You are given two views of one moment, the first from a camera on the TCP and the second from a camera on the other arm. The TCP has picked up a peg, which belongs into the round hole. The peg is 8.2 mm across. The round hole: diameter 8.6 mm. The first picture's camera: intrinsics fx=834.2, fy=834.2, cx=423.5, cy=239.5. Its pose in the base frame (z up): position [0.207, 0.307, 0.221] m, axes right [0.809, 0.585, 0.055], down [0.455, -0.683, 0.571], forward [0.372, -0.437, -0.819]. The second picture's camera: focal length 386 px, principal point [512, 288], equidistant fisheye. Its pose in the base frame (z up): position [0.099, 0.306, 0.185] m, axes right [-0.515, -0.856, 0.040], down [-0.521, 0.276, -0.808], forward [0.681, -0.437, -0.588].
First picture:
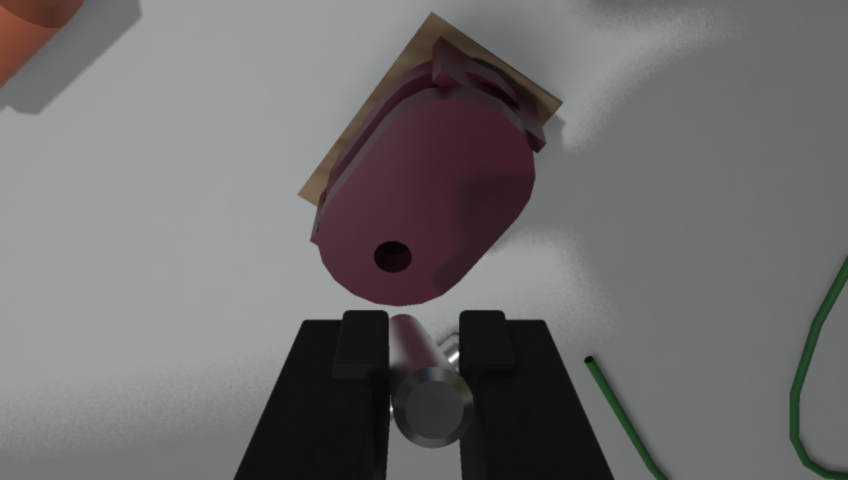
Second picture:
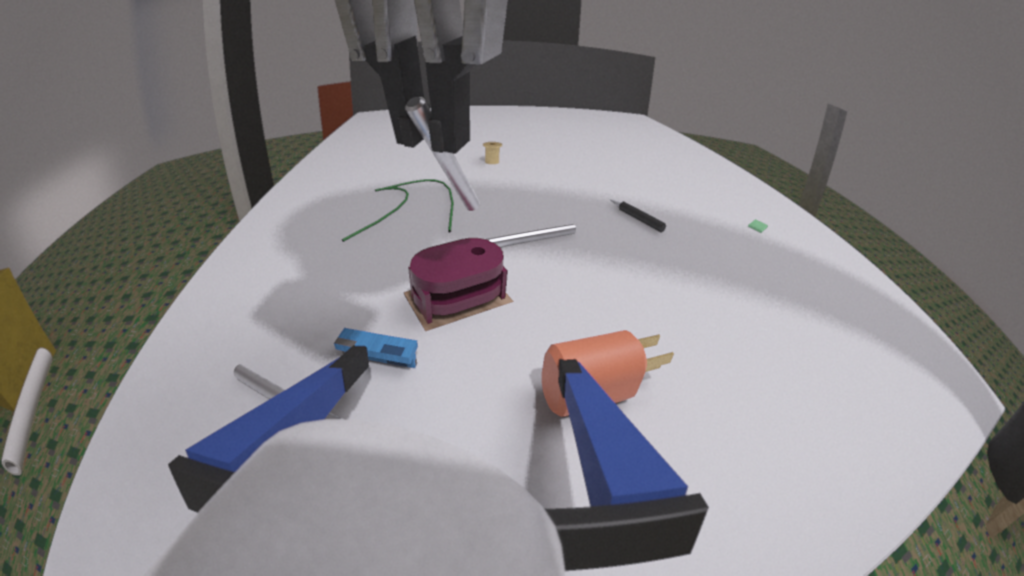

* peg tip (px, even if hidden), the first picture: [402, 334]
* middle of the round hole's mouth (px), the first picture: [392, 257]
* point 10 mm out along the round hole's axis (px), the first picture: [391, 282]
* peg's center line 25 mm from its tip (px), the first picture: [408, 349]
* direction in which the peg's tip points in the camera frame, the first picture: [-0.07, 0.02, 1.00]
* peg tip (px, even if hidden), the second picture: [473, 205]
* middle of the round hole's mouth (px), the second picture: [478, 251]
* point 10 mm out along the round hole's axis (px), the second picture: [478, 236]
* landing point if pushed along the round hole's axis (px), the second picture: [471, 251]
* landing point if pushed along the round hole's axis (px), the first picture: [406, 250]

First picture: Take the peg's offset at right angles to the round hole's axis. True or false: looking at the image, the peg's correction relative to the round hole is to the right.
False

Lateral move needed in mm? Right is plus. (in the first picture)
-2.9 mm

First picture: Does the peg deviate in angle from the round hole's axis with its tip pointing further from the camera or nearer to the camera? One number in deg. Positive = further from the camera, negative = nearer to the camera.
33.5

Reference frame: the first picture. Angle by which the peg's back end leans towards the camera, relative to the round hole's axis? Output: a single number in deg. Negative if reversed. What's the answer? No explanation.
33.5

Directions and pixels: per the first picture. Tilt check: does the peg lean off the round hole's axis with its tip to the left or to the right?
left

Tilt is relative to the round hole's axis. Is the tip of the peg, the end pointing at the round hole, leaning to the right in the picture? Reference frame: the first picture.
No

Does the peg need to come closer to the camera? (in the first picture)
No.

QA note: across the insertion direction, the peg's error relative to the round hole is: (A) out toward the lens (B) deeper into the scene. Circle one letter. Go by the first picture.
A
